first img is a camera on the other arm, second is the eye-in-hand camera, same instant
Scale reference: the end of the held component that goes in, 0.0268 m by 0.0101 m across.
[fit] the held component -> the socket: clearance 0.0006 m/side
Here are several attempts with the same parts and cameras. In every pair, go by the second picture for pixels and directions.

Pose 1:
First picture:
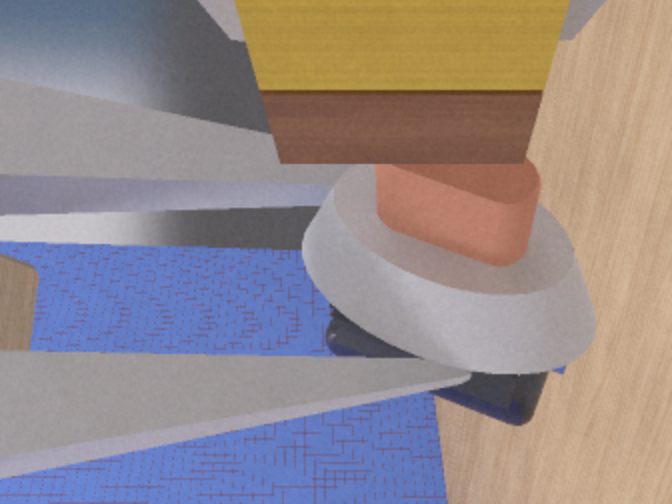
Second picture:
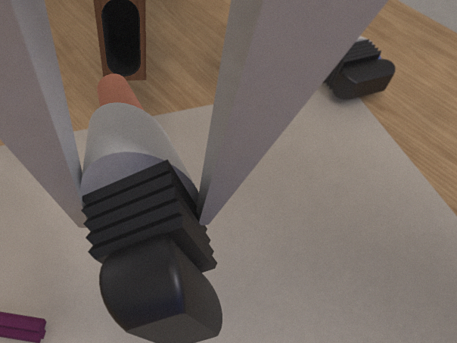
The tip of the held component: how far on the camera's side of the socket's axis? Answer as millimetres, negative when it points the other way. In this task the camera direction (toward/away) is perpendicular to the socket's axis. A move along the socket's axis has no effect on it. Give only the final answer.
-8.5
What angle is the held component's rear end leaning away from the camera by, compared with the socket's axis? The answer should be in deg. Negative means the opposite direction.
-1
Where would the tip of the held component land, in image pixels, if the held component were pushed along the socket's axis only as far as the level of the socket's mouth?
(122,62)

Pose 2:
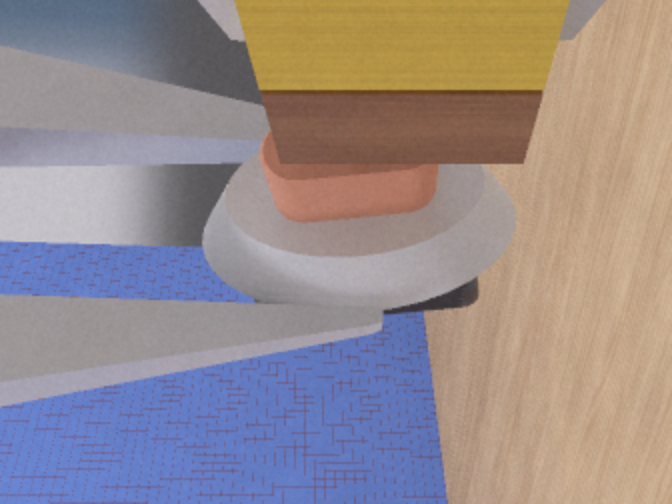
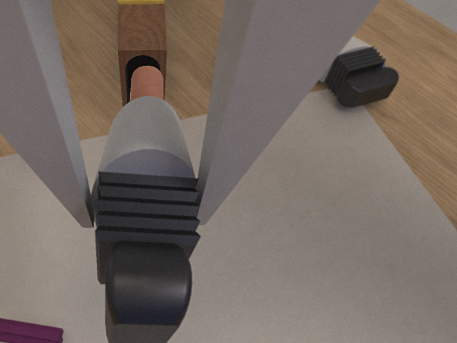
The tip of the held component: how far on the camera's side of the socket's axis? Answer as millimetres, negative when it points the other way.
7.6
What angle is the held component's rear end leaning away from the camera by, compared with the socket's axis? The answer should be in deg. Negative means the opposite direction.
0
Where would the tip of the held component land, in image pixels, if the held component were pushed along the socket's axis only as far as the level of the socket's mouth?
(144,71)

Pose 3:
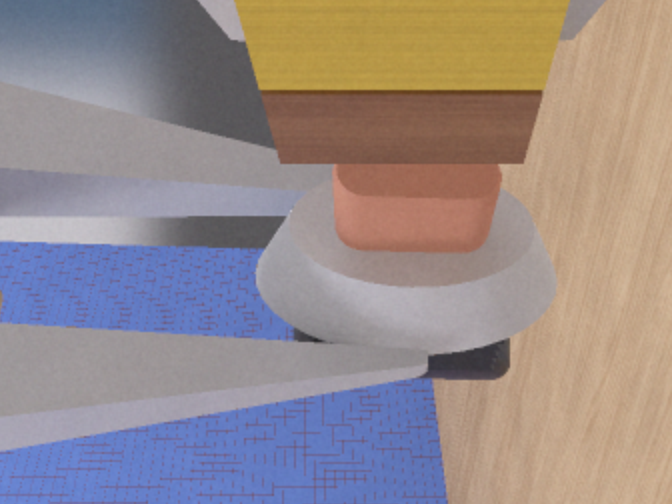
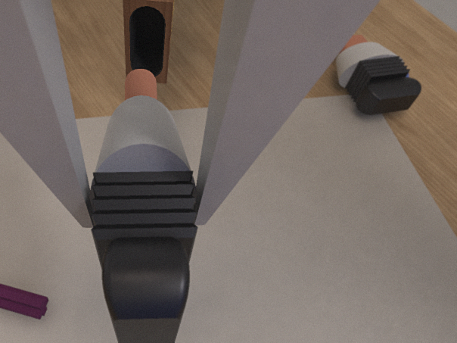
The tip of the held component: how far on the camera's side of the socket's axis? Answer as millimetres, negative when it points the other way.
-2.5
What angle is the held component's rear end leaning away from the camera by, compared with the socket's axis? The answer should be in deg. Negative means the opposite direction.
-3
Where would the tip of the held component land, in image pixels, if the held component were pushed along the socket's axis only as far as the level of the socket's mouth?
(146,51)

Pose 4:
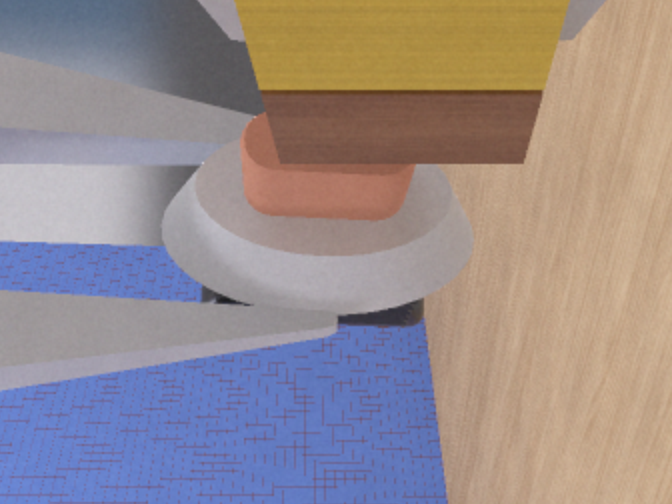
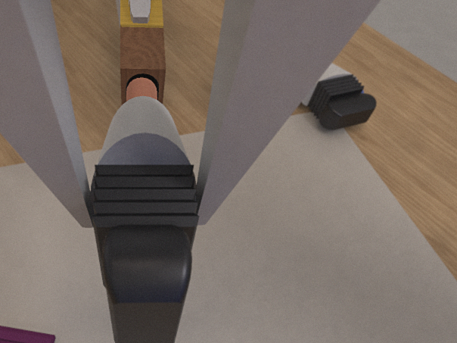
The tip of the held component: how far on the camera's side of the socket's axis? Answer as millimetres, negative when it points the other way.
10.6
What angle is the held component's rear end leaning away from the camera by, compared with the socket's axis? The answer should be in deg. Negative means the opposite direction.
-6
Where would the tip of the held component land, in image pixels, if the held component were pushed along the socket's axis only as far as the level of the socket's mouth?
(140,82)
